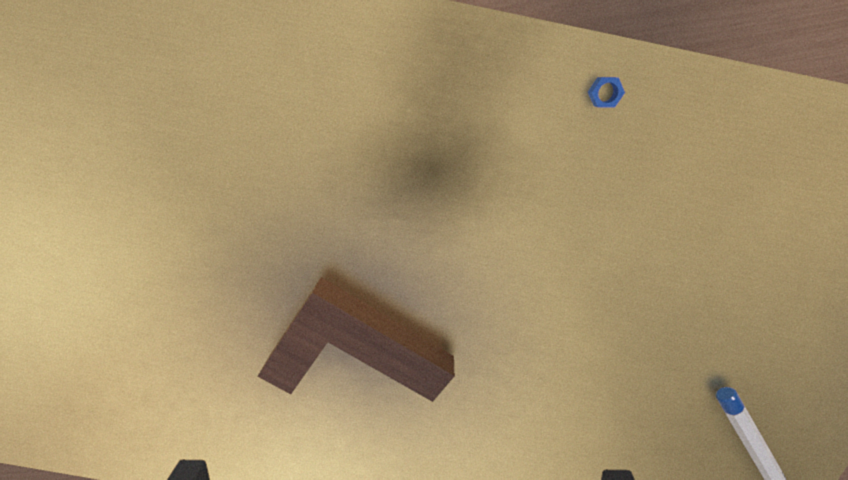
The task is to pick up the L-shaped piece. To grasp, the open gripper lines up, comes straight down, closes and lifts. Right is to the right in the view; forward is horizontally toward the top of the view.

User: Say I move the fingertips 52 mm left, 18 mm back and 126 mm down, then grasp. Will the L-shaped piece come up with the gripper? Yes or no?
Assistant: No

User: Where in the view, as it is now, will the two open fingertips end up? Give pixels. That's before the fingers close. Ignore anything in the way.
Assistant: (228, 302) and (419, 304)

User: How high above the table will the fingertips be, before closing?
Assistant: 12 mm

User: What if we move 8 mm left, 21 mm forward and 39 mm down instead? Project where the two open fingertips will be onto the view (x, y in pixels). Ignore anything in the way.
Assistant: (231, 324) and (545, 328)

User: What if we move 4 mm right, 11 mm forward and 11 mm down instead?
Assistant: (235, 413) and (607, 420)

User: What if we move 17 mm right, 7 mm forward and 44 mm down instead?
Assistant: (314, 356) and (613, 360)

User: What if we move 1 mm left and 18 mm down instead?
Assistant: (235, 424) and (577, 431)

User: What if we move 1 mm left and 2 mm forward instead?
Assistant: (203, 467) and (595, 477)
